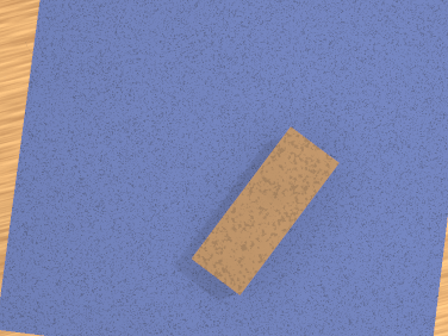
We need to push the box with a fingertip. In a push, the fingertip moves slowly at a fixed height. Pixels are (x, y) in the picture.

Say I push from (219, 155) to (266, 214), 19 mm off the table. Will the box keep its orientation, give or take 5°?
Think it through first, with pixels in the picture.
In the picture, it goes mostly down.
The center of mass is at (266, 210).
The push's line passes through the center of mass.
Pushing down, through the center of mass, slides it with almost no turn.
Answer: Yes.
